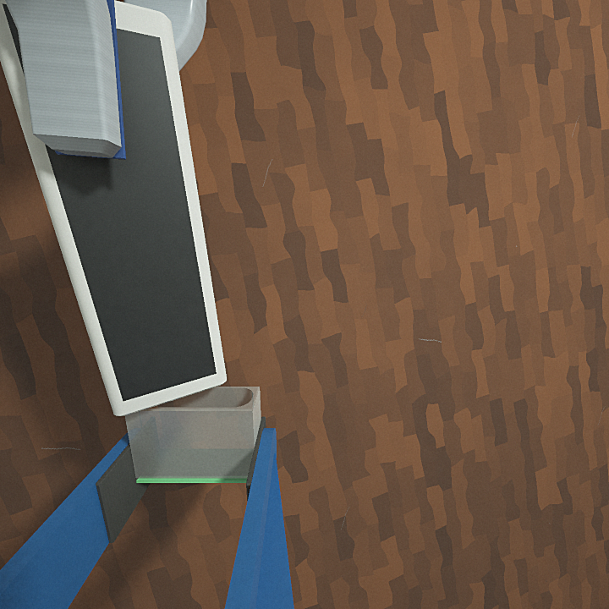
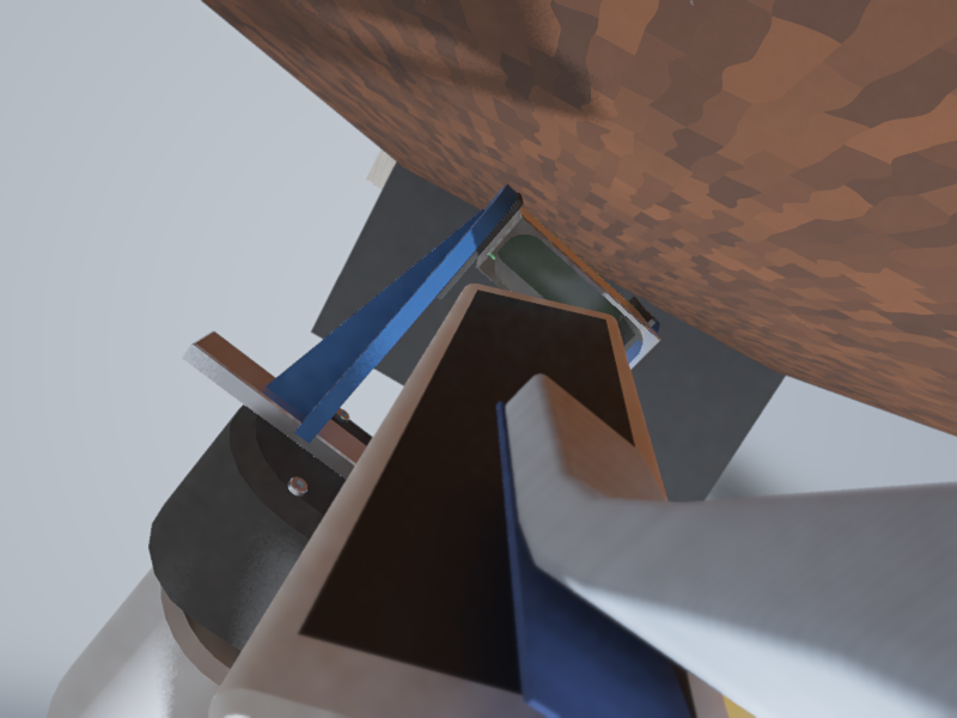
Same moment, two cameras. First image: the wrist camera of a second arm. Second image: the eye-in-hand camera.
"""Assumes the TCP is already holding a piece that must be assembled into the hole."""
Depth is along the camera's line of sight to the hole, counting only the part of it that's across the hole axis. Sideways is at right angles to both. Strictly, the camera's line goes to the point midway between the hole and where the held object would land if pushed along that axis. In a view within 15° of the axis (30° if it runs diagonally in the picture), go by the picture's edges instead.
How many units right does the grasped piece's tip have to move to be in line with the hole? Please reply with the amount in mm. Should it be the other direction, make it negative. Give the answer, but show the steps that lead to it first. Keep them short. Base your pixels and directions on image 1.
Tip at [175, 395], hole at [196, 396]
Gap along the axis ≈ 3.7 mm
Pushed straight in, it lands at [176, 405]
Its miss has a component of 21.2 px left
Scale that way ≈ 3.46 px/mm
Offset = 21.2 / 3.46 = 6.1 mm
=> 6.1
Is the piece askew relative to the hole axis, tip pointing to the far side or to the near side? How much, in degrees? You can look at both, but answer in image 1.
far side, 3°
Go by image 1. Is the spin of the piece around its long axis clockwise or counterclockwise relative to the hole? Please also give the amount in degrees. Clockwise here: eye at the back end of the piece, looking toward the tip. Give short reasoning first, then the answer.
Across its tip, its midline runs from [118, 412] to [223, 380]
Matched to the hole, that would run from [127, 397] to [223, 393]
So it's rolled about 29° counterclockwise
=> counterclockwise, 29°
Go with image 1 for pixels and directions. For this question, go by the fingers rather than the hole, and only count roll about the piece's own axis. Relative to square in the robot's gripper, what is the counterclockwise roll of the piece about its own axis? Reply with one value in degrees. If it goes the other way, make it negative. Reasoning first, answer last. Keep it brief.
Across its tip, its midline runs from [118, 412] to [223, 380]
Square in the fingers, that would run from [127, 397] to [223, 393]
So it's rolled about 29° counterclockwise
=> 29
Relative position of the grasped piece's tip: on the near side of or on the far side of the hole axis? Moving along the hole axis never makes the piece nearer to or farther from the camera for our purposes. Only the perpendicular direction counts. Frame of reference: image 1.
near side
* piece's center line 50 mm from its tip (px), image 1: [136, 226]
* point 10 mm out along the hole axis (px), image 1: [193, 368]
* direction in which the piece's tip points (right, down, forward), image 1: [0.05, 0.95, 0.32]
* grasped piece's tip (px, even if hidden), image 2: [538, 312]
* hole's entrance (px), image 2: [569, 304]
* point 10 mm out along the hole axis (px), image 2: [575, 317]
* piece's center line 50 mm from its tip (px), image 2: [523, 430]
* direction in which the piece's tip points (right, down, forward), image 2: [0.14, -0.35, 0.93]
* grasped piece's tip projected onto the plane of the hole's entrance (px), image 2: [537, 308]
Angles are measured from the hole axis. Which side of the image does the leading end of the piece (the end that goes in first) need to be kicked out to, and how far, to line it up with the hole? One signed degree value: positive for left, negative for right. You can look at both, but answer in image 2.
5°
